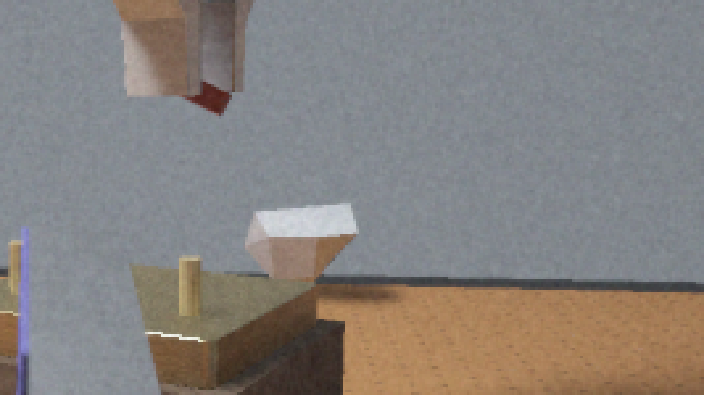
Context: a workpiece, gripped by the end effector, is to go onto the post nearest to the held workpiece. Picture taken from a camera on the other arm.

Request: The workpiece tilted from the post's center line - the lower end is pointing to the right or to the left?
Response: left

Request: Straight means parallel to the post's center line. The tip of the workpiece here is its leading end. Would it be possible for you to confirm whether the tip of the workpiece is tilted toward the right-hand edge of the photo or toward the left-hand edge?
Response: It is tilted toward the left-hand edge.

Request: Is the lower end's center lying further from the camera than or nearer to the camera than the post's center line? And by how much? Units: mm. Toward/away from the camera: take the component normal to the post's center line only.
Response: Can't tell exactly from this view: somewhere between 8.0 mm nearer and 10.0 mm further. A closer look or another angle would help.
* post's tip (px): (190, 258)
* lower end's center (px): (184, 98)
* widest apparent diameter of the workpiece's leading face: 83 px
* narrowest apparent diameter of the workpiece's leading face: 1 px
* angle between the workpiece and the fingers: 28°
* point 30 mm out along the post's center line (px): (191, 153)
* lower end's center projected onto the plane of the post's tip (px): (183, 259)
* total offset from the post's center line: 2.9 mm
